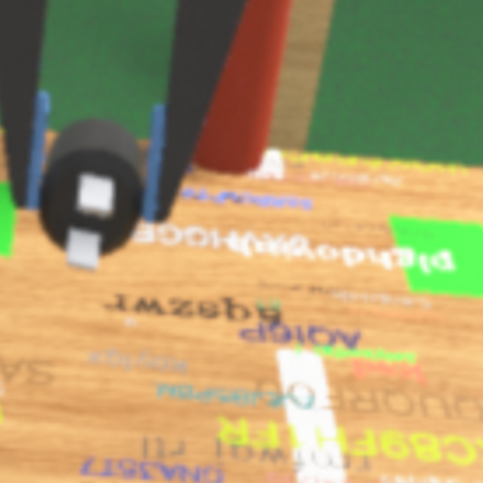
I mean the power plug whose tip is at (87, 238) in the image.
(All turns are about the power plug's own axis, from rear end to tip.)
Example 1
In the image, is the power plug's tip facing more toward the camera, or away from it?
Toward
